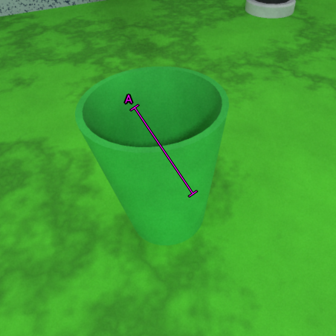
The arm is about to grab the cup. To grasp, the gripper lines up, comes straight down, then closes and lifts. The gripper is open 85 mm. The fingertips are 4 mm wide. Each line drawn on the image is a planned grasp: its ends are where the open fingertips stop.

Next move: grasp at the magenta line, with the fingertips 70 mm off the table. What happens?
It's held firmly, and lifts cleanly.
